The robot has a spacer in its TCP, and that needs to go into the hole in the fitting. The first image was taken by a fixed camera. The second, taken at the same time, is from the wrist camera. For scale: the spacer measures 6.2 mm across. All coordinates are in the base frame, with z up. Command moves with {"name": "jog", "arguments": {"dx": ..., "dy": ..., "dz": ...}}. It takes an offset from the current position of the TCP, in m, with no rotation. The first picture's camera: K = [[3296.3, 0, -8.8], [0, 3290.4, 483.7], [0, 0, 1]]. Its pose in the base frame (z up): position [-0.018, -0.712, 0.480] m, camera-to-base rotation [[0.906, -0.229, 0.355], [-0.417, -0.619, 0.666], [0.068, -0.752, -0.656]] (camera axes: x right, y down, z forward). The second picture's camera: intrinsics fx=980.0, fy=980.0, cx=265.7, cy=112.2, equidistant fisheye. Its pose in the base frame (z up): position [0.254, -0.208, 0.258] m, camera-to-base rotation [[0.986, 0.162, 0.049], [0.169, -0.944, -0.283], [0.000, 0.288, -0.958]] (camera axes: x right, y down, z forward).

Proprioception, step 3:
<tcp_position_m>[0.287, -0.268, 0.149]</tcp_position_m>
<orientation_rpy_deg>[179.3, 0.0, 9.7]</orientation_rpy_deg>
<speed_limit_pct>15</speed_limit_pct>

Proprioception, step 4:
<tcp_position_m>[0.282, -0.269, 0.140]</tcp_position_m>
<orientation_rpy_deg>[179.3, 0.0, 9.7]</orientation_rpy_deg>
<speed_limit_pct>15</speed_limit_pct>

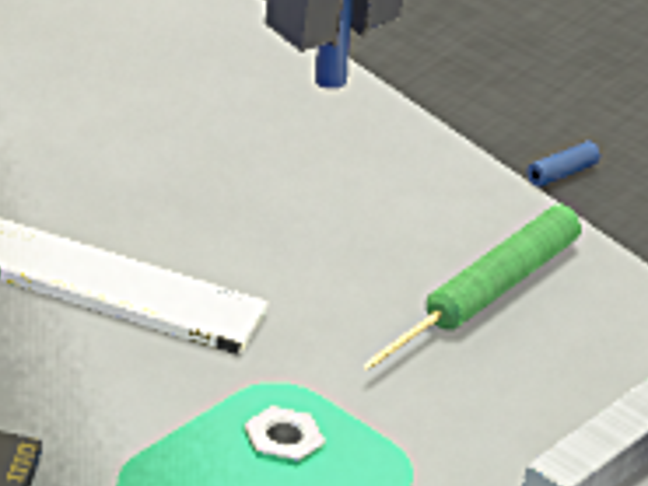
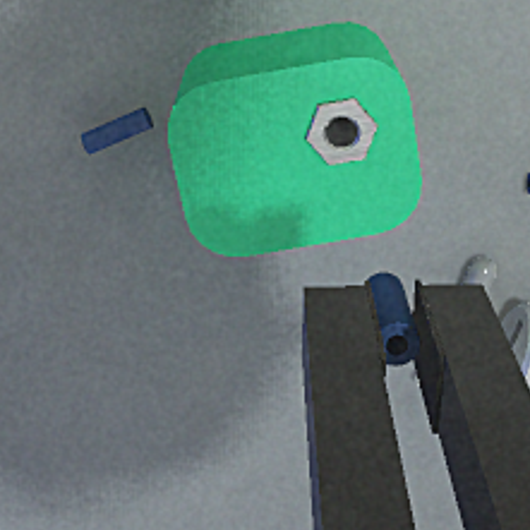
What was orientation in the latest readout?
[179.3, 0.0, 9.7]
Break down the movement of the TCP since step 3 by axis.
[-0.005, -0.001, -0.009]
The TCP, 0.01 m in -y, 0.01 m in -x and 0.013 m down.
{"name": "jog", "arguments": {"dx": -0.010, "dy": -0.010, "dz": -0.013}}
